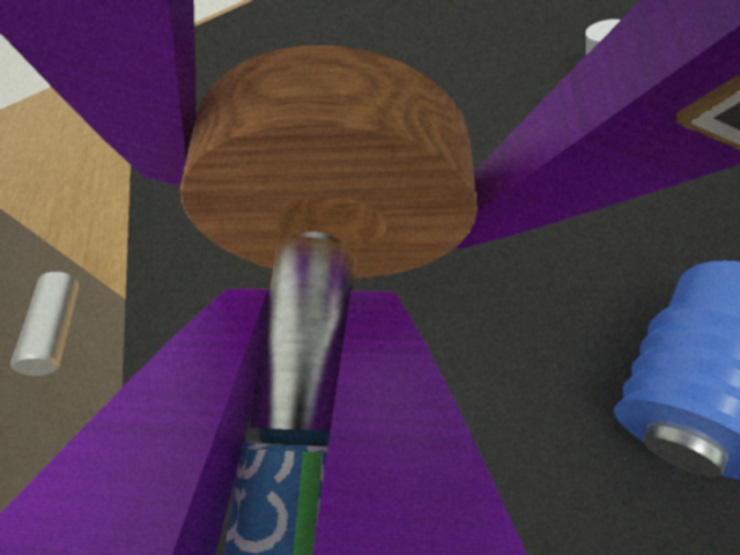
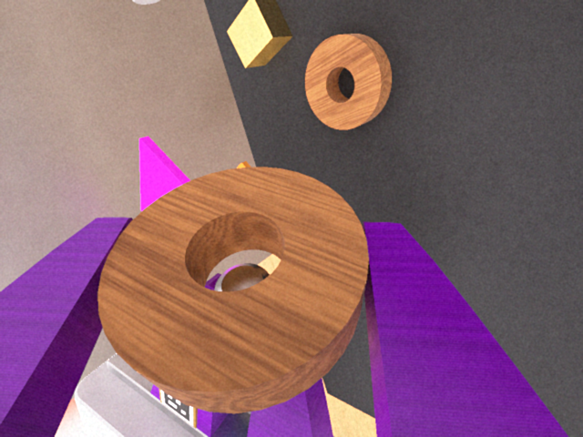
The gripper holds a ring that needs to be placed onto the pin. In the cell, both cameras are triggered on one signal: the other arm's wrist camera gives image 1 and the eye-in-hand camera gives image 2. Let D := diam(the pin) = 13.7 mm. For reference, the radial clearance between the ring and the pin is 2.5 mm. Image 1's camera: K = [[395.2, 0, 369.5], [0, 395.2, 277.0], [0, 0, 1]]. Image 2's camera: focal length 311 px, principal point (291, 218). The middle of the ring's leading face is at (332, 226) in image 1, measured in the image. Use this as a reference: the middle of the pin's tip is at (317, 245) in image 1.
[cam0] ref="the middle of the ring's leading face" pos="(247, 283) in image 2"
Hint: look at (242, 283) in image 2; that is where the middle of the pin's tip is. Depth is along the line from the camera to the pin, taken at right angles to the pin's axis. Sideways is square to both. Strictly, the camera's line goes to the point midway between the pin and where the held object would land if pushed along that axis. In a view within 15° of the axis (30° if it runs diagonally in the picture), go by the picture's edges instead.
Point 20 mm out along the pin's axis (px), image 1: (326, 151)
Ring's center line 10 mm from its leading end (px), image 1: (335, 178)
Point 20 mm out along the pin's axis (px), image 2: (224, 226)
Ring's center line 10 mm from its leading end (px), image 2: (238, 256)
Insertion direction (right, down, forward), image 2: [0.05, 0.67, 0.74]
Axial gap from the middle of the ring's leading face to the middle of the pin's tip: 0.0032 m
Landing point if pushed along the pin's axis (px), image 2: (249, 291)
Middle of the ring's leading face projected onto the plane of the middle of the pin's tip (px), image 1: (331, 242)

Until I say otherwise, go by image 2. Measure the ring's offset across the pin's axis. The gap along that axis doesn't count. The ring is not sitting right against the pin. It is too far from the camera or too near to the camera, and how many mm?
Too near to the camera, by 2.6 mm.

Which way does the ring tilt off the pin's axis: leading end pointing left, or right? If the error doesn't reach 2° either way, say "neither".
neither

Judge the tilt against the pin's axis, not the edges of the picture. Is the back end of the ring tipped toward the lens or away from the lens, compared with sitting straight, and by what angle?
Away from the lens, 2°

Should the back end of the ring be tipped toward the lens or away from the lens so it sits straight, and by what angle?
Toward the lens, 2°
